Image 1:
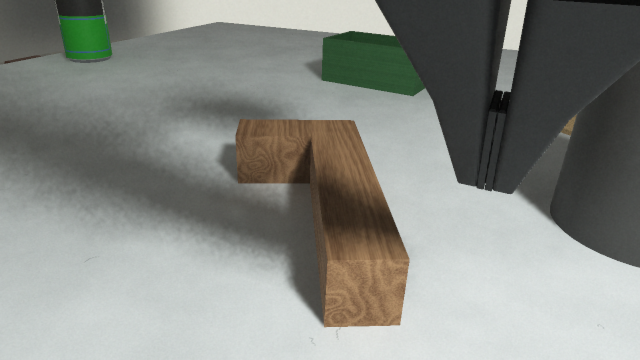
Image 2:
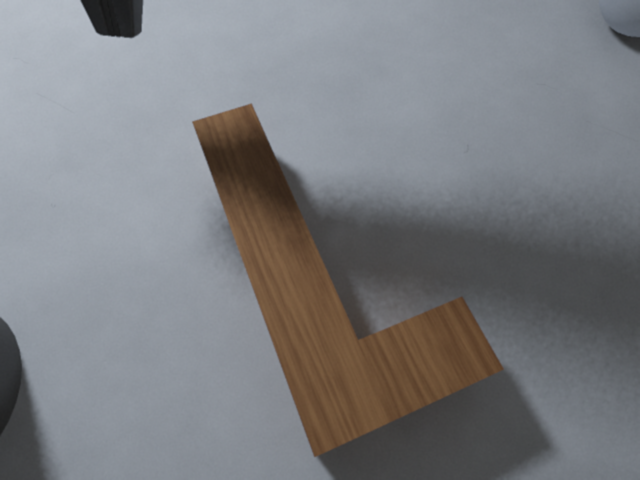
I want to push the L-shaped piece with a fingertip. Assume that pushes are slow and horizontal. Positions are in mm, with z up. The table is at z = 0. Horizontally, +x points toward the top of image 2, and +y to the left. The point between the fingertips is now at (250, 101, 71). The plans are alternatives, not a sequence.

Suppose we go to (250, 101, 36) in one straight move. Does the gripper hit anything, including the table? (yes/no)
no

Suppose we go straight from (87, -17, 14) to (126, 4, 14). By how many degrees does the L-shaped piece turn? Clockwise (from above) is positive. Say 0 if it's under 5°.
0

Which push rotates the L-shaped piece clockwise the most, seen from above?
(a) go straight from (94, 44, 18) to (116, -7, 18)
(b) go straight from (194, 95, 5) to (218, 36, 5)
(b)

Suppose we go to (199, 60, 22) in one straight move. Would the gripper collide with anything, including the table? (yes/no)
yes
